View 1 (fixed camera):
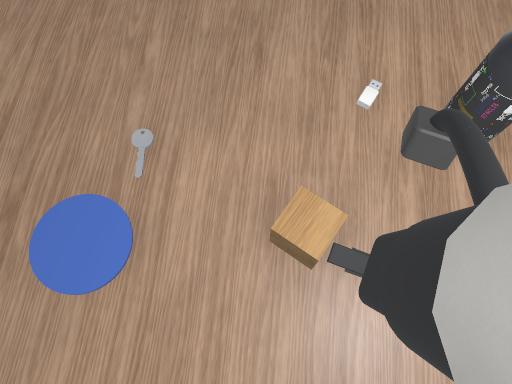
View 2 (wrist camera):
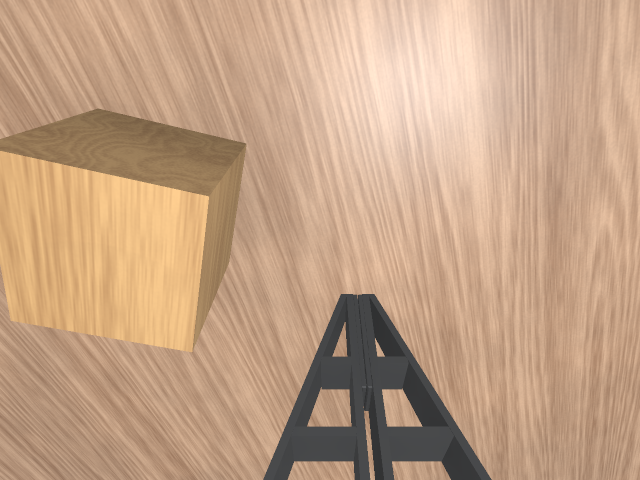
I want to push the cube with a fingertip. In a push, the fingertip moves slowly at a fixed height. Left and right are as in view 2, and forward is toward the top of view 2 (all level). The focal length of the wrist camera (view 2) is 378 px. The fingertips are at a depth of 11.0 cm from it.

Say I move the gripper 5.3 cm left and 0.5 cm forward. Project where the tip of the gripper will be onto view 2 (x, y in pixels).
(169, 293)

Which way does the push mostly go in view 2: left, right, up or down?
left

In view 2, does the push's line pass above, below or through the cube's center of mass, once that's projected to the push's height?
Below it

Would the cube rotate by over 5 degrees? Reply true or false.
true

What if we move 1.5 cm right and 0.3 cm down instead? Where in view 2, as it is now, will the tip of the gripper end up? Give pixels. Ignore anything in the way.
(405, 300)

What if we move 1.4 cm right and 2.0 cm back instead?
(397, 356)
